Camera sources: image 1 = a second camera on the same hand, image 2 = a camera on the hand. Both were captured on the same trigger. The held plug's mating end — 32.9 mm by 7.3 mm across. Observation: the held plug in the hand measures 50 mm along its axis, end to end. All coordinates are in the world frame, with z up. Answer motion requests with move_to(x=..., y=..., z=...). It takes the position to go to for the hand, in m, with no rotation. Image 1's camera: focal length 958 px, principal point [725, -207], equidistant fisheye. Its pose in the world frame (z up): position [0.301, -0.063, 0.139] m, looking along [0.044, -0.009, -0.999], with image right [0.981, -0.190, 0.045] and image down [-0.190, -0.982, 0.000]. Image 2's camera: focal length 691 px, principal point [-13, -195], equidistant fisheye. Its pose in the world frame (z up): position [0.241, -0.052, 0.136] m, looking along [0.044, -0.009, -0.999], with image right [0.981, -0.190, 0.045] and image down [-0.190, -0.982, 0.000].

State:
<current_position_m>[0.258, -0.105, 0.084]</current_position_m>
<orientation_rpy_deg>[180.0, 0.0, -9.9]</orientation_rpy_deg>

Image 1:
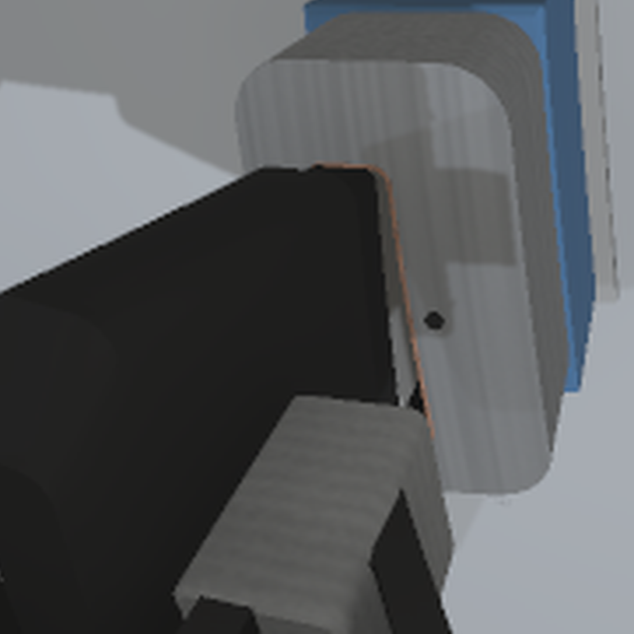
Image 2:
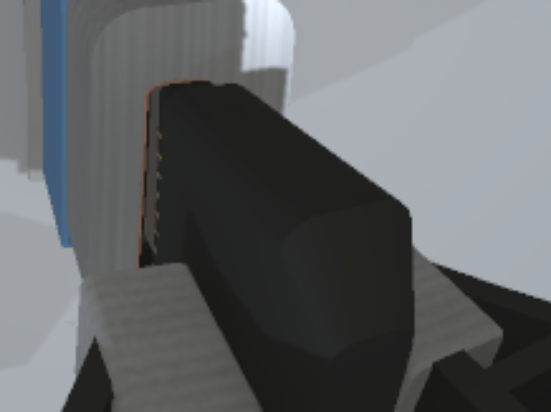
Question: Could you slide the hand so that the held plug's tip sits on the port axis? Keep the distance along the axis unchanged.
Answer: move_to(x=0.258, y=-0.107, z=0.084)
